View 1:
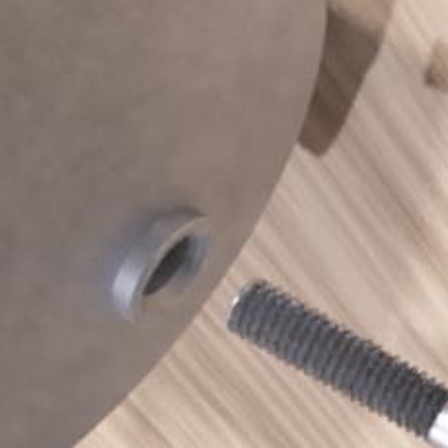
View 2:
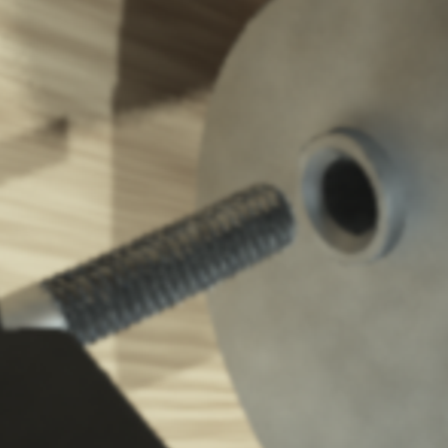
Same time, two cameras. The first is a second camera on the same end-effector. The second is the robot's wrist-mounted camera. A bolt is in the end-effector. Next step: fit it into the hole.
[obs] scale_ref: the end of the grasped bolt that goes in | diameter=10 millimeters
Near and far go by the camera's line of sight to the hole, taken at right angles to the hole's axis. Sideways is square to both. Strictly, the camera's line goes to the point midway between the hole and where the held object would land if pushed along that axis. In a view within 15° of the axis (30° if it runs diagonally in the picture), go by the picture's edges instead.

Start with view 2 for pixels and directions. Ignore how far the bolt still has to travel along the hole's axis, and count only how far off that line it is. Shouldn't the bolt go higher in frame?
No

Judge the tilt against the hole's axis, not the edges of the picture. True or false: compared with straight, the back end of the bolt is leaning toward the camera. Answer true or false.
false

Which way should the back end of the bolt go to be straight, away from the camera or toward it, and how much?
Toward the camera, 2 degrees.

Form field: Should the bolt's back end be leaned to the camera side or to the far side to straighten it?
The back end should be leaned 2° to the camera side.

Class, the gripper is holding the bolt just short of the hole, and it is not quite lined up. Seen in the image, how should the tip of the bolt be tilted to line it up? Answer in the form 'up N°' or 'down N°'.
down 4°

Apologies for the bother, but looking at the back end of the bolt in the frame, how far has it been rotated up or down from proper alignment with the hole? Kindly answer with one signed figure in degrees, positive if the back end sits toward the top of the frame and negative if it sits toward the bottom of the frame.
-4°

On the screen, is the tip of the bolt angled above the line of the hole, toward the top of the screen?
Yes

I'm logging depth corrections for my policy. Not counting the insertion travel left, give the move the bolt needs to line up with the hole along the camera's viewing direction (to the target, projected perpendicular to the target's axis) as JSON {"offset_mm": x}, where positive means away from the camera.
{"offset_mm": -1.5}

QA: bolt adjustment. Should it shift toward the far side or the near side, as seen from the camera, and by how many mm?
Near side, 1.5 mm

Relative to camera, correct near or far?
Near
